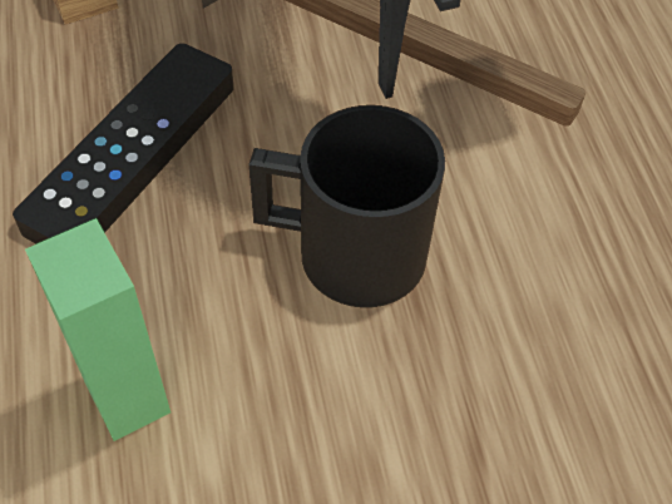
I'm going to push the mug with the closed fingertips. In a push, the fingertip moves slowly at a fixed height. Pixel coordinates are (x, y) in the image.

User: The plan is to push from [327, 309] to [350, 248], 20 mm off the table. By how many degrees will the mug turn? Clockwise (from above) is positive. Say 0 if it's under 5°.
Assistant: 0
